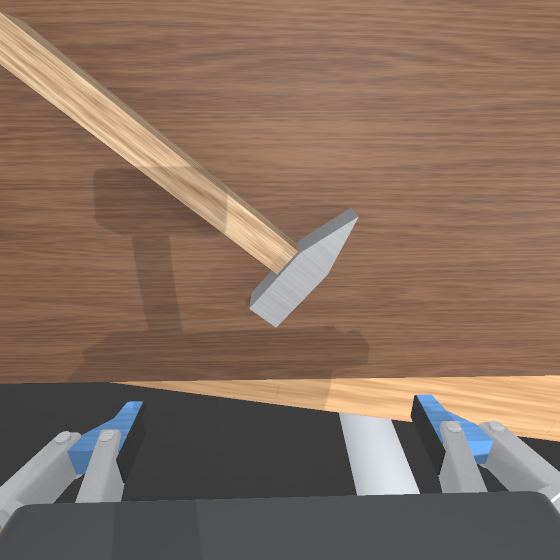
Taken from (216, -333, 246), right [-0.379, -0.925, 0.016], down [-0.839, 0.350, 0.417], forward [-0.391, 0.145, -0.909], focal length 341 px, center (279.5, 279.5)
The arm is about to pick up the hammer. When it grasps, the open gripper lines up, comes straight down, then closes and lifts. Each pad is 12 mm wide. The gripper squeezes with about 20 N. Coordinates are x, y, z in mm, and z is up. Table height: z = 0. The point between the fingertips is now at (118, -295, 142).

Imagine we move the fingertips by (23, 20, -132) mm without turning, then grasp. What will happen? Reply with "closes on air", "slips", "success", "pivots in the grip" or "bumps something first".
bumps something first

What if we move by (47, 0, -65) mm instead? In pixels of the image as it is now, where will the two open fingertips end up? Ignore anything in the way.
(141, 254) and (346, 249)

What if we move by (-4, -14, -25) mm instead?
(197, 368) and (424, 363)

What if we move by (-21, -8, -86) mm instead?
(219, 328) and (382, 325)

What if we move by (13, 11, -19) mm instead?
(124, 366) and (366, 360)

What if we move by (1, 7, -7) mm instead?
(139, 402) and (389, 396)

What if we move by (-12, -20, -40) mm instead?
(220, 356) and (427, 351)

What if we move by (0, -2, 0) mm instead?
(152, 410) and (417, 404)

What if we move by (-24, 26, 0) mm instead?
(126, 467) and (367, 461)
